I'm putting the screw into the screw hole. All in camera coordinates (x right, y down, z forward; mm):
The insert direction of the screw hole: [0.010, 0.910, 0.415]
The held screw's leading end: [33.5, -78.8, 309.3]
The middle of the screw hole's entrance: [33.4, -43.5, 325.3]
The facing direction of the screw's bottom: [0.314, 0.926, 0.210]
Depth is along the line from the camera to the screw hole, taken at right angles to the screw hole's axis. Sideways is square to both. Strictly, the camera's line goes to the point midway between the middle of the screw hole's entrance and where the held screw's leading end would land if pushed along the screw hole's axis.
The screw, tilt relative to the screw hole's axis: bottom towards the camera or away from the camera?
towards

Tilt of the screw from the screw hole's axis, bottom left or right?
right

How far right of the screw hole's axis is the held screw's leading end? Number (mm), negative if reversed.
0
